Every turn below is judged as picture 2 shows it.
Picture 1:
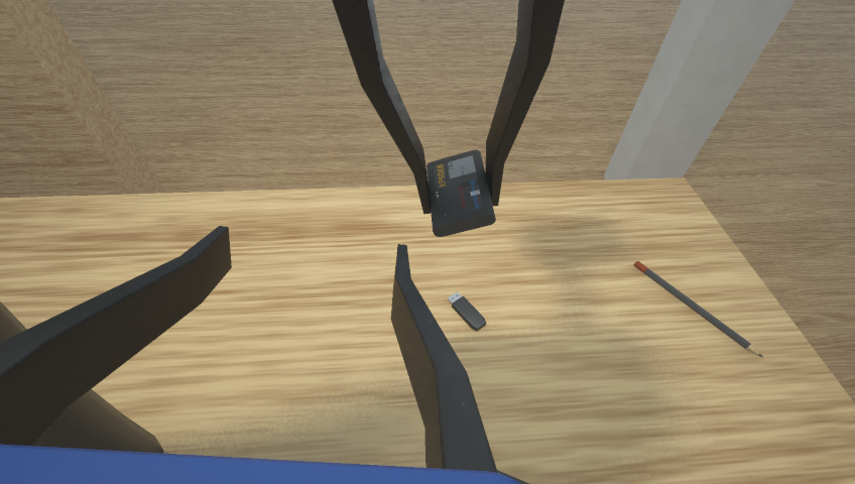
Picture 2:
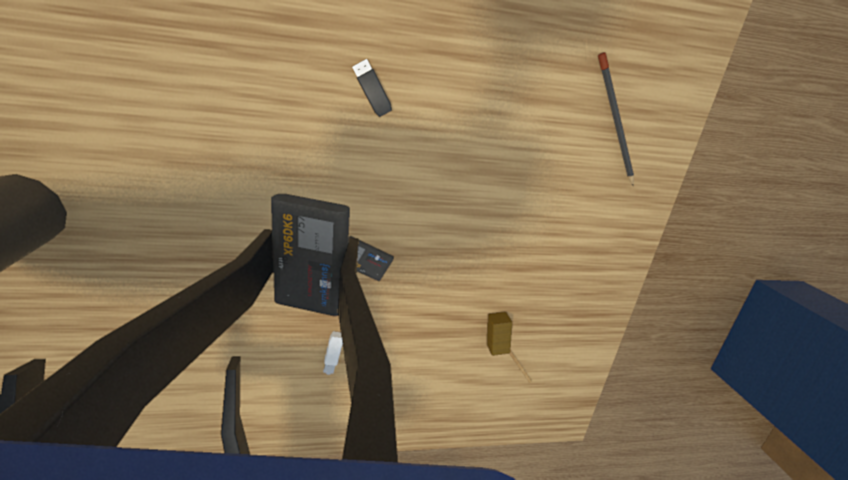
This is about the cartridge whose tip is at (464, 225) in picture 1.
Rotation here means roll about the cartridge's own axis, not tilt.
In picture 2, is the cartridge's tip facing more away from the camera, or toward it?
Away

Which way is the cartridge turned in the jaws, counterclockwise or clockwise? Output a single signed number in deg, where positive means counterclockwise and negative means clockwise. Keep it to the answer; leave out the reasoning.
-12

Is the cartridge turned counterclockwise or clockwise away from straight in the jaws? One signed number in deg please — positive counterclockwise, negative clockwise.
-12
